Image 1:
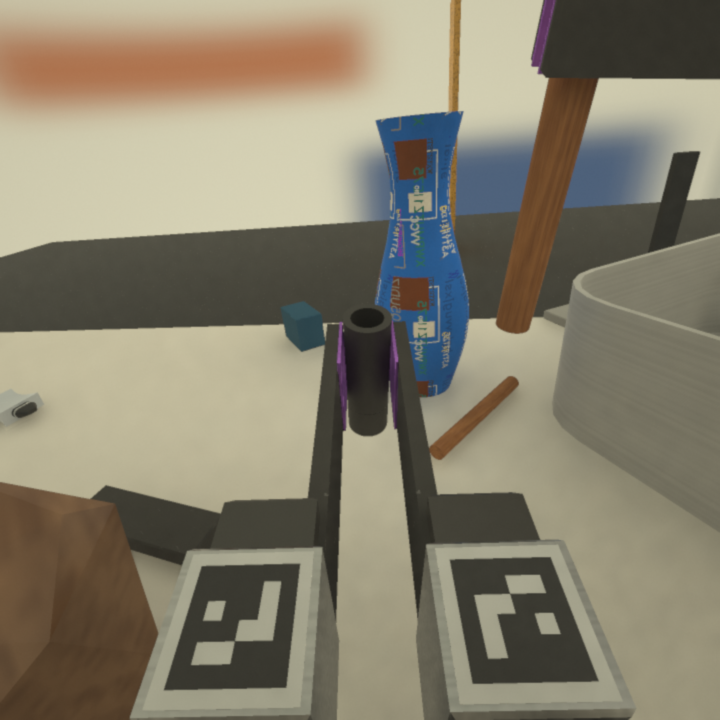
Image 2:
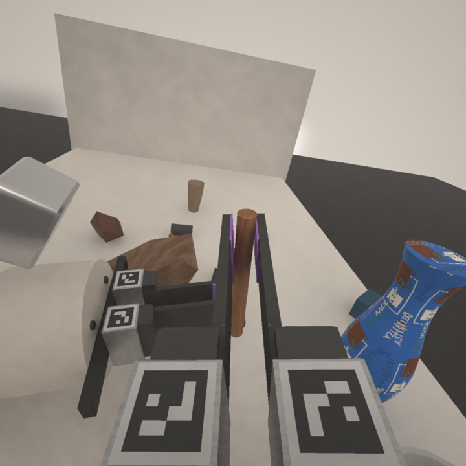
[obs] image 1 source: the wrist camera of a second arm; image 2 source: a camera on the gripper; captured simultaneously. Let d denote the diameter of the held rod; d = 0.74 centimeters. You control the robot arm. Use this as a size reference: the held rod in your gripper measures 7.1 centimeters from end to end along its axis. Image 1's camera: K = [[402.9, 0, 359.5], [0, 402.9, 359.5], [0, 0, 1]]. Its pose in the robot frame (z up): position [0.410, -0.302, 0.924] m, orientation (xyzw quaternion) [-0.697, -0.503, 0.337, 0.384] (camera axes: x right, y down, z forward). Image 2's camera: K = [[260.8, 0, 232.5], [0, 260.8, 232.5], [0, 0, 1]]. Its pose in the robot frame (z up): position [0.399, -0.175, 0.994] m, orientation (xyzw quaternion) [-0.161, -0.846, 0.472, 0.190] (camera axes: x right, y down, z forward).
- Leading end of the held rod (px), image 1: [512, 325]
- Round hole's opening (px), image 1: [367, 317]
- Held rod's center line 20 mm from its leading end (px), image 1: [533, 237]
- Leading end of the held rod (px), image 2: [235, 331]
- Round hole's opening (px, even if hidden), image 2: [234, 285]
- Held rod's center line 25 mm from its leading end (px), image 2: [239, 298]
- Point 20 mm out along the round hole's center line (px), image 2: [233, 261]
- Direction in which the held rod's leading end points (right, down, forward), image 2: [-0.05, 0.82, 0.57]
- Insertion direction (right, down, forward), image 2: [0.05, 0.81, 0.58]
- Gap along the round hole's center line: 1.6 mm
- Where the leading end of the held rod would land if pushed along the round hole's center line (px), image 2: [236, 332]
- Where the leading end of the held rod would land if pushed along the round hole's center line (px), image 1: [510, 330]
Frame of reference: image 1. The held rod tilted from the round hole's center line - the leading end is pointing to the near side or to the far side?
Near side
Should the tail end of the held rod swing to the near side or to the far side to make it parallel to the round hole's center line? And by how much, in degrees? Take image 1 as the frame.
6 deg to the near side
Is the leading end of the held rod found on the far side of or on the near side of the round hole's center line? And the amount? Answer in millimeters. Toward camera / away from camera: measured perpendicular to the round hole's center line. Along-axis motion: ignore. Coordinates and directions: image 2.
33.1 mm to the near side
